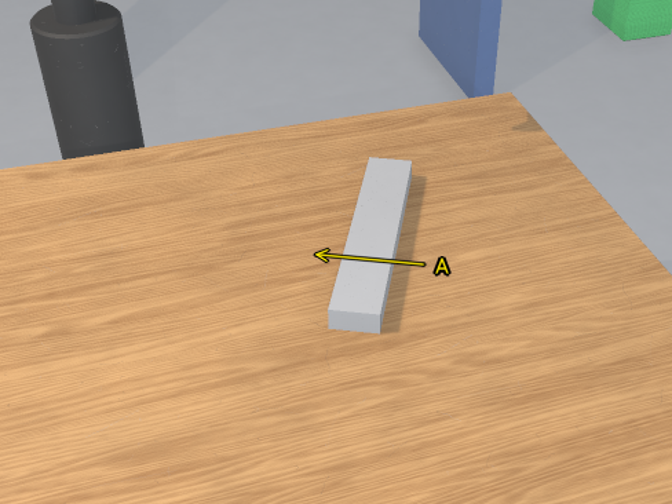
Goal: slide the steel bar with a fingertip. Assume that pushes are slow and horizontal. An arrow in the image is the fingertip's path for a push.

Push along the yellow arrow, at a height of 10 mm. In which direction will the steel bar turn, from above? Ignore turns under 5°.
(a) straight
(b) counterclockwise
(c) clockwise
c

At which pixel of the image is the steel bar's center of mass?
(374, 237)

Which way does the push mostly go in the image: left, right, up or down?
left

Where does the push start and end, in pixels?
From (423, 264) to (316, 254)
